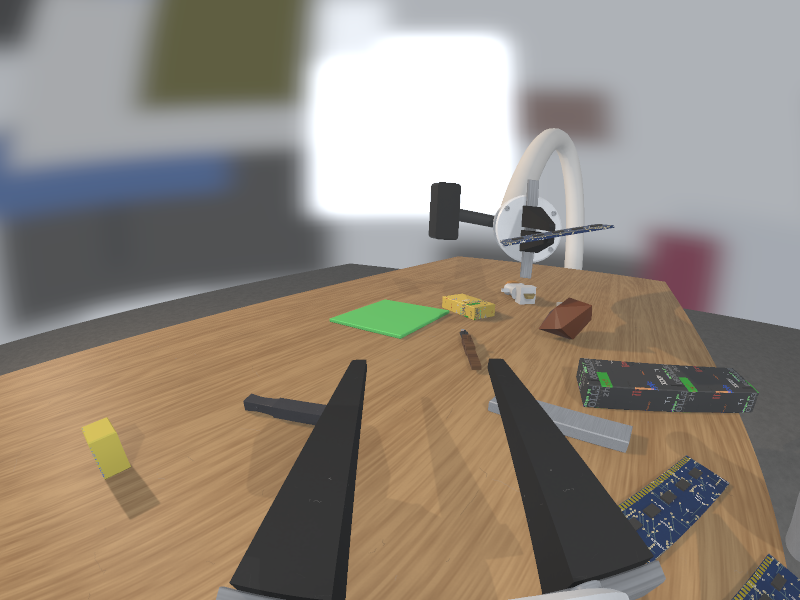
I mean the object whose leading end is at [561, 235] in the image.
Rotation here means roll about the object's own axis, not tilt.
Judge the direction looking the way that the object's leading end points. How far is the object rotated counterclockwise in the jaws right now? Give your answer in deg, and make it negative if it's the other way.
-15.3
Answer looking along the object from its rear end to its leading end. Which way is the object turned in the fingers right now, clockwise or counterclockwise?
clockwise
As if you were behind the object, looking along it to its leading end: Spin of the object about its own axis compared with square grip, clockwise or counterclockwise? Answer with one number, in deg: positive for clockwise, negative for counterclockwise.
15.3
